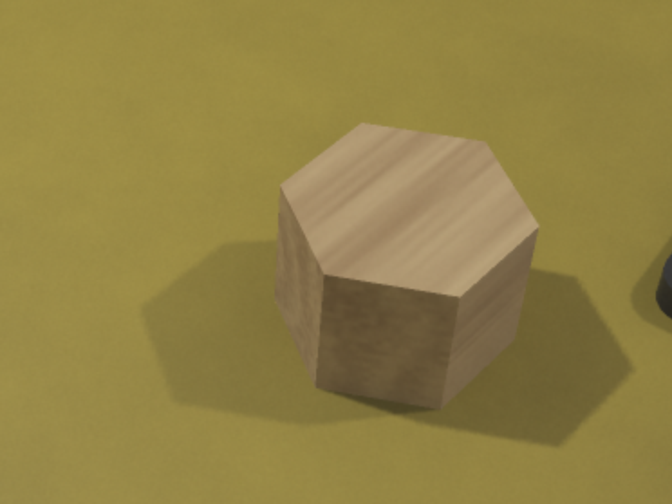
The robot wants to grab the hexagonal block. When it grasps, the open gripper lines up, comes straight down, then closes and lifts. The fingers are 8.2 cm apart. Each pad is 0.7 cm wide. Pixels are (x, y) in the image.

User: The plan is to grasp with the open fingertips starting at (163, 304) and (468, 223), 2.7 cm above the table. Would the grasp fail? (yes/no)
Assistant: yes
